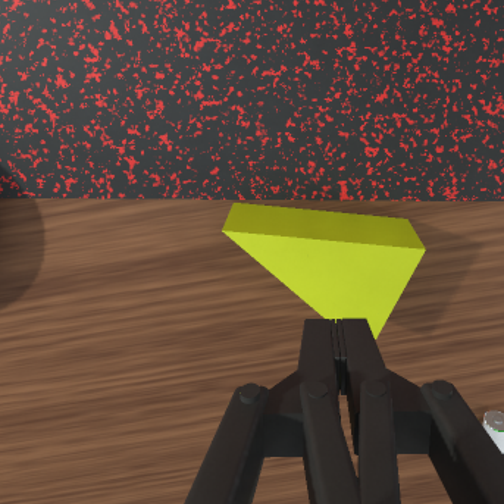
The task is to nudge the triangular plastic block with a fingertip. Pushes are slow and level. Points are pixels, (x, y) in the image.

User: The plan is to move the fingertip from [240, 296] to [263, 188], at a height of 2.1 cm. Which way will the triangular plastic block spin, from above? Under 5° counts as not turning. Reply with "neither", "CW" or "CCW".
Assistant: CW

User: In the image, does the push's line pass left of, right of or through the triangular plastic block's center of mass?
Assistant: Left of it

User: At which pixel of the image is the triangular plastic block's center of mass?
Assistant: [336, 261]

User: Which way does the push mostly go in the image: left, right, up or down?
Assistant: up
